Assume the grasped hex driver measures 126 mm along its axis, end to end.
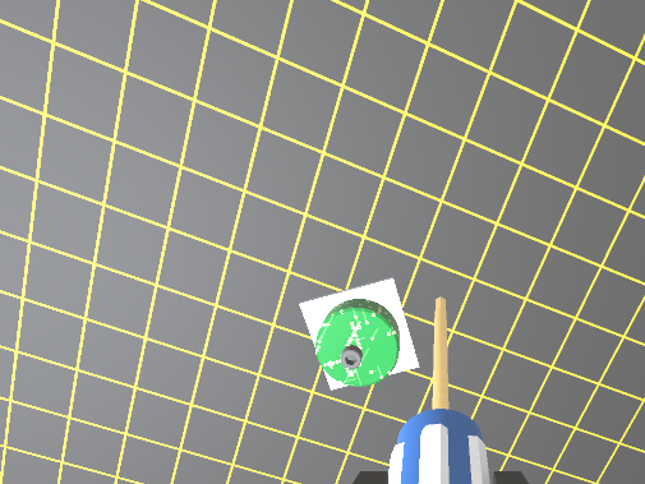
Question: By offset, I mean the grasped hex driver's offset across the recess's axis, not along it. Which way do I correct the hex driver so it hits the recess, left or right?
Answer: left

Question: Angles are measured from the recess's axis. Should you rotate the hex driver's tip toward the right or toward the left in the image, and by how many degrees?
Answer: Toward the left, 2°

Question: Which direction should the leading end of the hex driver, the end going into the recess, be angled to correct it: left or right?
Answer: left

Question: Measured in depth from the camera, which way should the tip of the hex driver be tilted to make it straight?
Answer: Away from the camera

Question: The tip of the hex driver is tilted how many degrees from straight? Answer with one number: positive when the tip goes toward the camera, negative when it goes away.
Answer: +9°

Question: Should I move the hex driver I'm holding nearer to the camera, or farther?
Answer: I should move it farther.

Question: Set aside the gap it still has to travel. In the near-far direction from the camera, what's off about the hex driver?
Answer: It's too near the camera.

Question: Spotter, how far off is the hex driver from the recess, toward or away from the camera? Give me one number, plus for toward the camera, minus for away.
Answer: +25.7 mm
